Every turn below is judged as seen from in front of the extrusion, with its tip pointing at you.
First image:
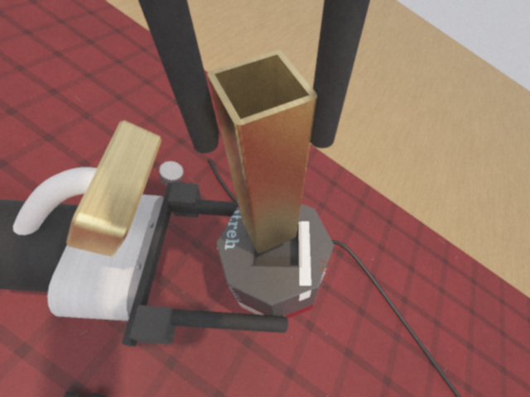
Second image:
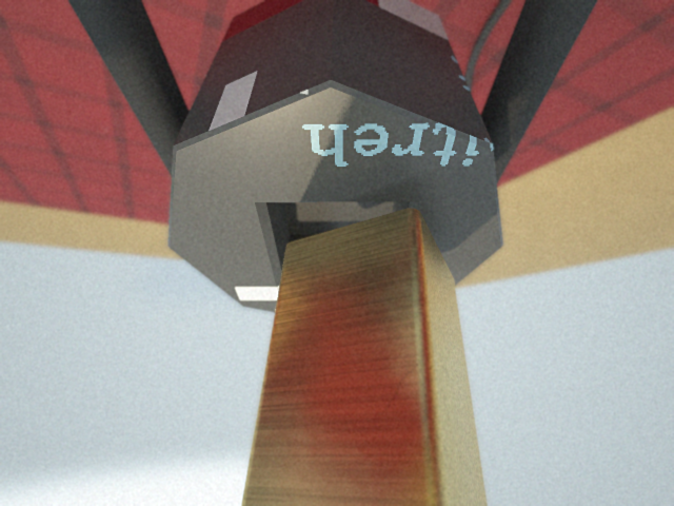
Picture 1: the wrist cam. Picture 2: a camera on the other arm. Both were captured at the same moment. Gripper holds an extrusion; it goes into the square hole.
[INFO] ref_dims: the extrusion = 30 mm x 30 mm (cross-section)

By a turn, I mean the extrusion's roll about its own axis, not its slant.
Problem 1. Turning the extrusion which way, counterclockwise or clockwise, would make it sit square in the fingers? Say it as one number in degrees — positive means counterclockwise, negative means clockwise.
23.0
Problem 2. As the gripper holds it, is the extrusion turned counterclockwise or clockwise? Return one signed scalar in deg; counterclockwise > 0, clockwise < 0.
-23.0
